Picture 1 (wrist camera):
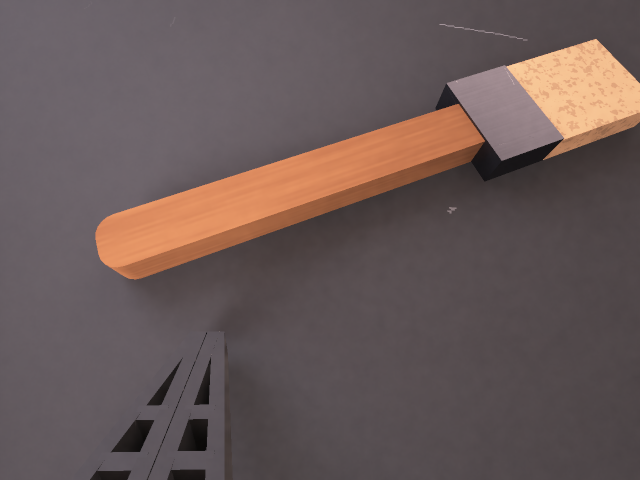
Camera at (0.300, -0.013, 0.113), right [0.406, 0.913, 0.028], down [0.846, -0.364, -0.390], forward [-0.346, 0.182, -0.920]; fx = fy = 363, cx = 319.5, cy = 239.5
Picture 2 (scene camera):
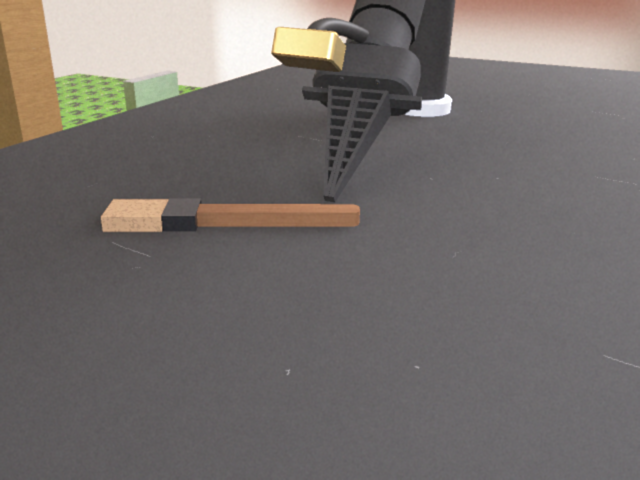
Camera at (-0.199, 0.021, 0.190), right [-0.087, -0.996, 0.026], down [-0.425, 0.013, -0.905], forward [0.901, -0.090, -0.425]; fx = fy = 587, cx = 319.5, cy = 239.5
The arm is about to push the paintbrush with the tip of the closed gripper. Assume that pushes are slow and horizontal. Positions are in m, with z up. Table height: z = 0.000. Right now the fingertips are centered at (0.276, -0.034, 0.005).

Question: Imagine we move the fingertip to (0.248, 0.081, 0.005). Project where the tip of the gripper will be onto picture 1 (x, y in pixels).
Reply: (487, 140)

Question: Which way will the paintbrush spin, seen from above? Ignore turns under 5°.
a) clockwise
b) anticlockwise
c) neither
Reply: c

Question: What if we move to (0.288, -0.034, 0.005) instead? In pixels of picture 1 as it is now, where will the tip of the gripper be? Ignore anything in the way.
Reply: (222, 382)

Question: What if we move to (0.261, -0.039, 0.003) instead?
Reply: (179, 303)

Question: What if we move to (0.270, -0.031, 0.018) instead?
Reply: (202, 309)
